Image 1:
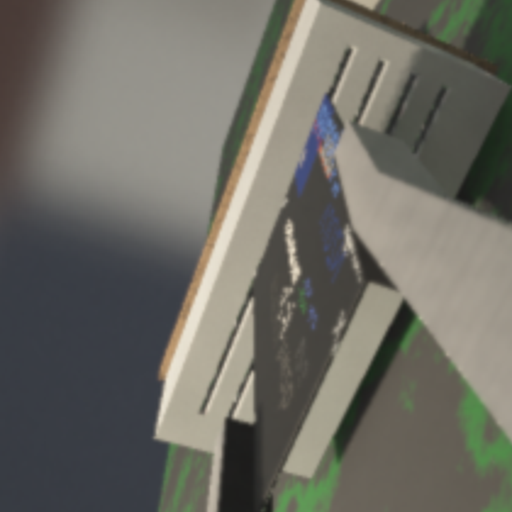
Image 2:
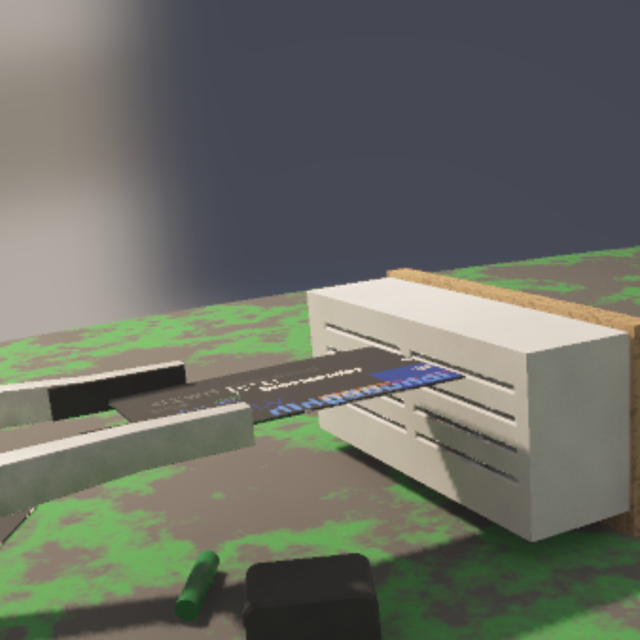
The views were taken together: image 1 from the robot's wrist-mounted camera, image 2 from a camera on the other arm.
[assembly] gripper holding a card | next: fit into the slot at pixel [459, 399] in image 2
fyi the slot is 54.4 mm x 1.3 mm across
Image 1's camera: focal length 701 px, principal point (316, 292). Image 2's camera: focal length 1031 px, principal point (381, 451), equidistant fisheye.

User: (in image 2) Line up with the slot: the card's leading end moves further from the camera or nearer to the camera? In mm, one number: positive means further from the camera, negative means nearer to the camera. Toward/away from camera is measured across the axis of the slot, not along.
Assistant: -6.9
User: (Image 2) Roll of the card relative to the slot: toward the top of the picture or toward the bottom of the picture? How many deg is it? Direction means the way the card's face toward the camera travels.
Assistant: Up, 1 degree
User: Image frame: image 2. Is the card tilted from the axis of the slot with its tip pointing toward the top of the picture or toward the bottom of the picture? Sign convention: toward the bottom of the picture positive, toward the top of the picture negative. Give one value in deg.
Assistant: 0
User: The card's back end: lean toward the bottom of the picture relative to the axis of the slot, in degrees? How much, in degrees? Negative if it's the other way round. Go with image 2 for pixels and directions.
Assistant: 0
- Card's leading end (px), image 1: (288, 193)
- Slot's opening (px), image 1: (340, 161)
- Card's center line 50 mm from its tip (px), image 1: (301, 280)
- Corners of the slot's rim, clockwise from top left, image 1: (379, 65), (384, 67), (306, 248), (301, 246)
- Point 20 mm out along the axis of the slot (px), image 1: (350, 186)
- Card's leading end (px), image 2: (416, 360)
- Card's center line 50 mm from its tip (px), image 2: (256, 394)
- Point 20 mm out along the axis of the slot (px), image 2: (399, 413)
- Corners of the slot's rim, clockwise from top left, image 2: (414, 380), (511, 417), (511, 422), (414, 384)
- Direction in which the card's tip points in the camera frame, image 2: [0.88, -0.22, 0.42]
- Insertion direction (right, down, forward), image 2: [0.88, -0.22, 0.43]
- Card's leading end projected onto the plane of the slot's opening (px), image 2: (438, 356)
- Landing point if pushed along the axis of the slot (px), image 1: (286, 184)
